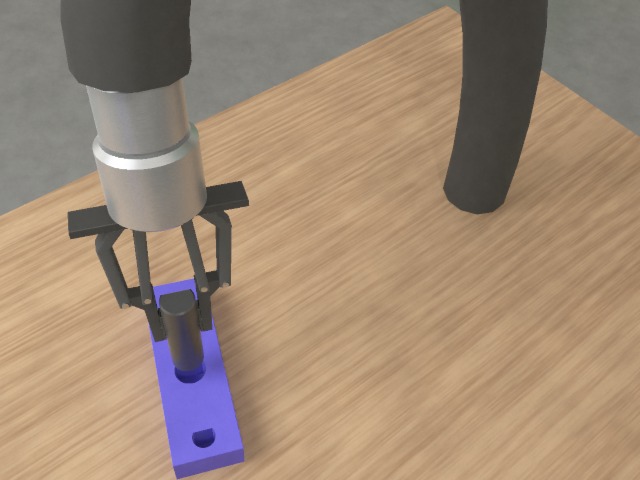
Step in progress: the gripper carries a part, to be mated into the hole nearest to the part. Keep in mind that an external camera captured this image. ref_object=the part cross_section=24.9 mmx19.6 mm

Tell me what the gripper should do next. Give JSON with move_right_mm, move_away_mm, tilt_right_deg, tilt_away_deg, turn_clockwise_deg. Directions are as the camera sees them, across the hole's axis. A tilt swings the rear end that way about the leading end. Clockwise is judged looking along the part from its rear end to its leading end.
{"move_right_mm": 0.0, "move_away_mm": 0.0, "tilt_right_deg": 0, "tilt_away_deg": 0, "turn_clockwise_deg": 0}
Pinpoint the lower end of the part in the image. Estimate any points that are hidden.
(188, 357)
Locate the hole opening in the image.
(190, 369)
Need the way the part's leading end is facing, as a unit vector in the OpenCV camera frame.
[-0.05, 0.62, 0.78]
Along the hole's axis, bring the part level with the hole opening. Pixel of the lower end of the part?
(190, 369)
